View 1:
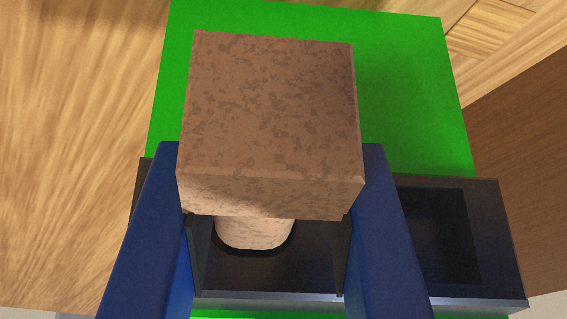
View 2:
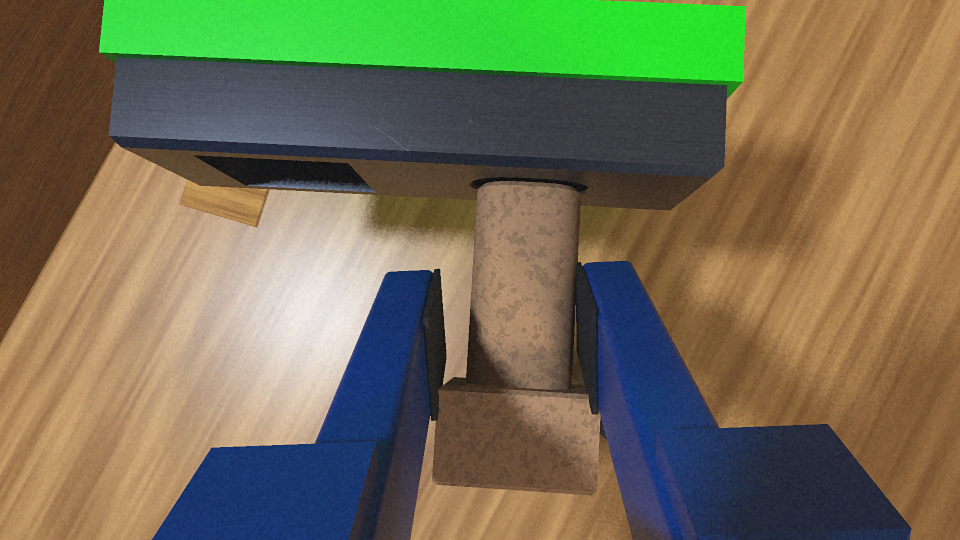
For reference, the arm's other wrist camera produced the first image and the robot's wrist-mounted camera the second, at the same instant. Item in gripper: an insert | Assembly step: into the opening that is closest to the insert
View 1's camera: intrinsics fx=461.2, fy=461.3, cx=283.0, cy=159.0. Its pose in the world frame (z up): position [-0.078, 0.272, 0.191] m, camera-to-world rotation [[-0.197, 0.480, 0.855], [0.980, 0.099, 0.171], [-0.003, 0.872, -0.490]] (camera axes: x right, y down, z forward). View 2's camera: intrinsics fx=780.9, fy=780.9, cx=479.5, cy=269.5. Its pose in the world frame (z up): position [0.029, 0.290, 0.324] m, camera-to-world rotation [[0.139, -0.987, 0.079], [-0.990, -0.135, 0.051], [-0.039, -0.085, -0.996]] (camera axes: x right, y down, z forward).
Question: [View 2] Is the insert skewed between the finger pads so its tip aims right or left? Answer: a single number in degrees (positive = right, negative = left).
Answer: 6
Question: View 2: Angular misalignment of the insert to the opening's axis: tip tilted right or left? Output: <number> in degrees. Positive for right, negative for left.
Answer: 0
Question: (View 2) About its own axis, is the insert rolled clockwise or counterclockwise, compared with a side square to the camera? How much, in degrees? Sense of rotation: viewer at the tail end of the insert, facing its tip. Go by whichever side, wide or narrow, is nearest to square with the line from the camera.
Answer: Clockwise, 1°
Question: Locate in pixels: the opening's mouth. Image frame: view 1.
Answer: [252, 223]
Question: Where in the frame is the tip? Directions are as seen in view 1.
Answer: [253, 223]
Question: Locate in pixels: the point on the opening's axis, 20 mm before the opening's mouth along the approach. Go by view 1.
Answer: [256, 198]
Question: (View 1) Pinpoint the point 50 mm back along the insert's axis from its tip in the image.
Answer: [265, 146]
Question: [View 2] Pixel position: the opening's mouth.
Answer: [530, 187]
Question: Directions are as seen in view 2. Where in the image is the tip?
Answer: [529, 188]
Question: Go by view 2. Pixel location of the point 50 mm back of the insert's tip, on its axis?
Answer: [518, 394]
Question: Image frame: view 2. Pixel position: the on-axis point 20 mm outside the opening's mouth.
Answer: [525, 269]
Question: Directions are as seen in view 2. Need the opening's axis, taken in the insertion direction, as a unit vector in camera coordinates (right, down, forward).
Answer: [0.06, -0.99, 0.08]
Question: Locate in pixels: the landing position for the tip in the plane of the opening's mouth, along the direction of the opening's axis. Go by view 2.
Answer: [529, 187]
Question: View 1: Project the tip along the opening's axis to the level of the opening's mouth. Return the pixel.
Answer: [252, 223]
